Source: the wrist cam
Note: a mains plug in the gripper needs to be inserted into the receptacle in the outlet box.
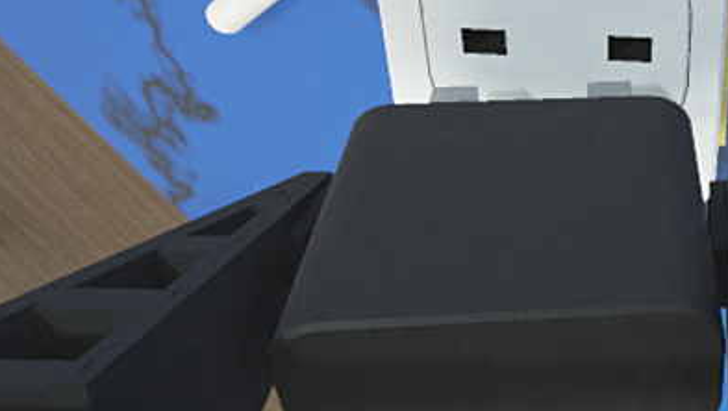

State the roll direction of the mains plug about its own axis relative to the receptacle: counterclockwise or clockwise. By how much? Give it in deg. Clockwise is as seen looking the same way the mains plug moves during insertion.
1° counterclockwise

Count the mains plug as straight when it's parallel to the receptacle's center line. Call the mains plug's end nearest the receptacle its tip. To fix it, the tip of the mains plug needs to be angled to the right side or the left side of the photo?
It needs to be angled to the right side.

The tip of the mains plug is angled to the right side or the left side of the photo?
It is angled to the left side.

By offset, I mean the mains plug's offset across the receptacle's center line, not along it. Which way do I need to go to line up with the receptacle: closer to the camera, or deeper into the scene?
Closer to the camera.

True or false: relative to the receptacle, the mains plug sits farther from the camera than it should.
True
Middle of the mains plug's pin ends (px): x=533, y=93
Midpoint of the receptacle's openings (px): x=557, y=45
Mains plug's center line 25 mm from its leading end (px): x=523, y=207
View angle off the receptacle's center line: 32°
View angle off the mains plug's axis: 34°
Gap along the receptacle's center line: 7.4 mm
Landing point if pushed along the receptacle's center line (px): x=542, y=66
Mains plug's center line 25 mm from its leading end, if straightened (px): x=499, y=205
